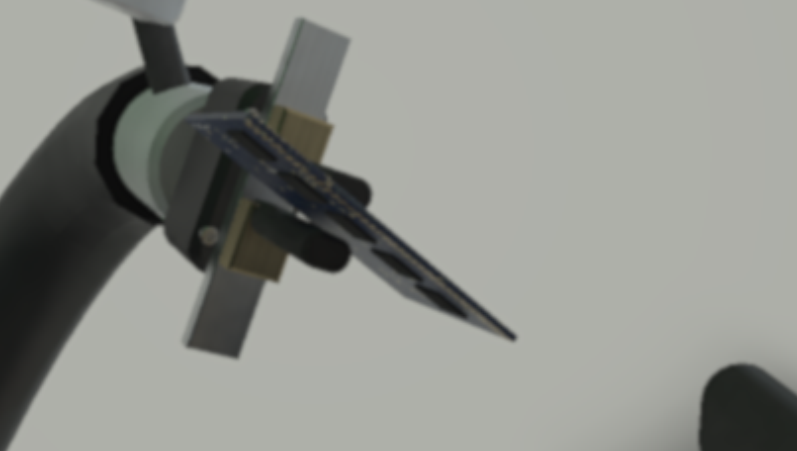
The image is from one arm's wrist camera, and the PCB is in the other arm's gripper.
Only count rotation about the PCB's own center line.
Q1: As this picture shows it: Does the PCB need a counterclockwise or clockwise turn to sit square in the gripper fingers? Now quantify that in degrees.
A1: Counterclockwise, 20°

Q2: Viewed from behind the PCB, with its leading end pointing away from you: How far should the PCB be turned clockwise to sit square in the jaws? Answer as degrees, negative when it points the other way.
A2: 20
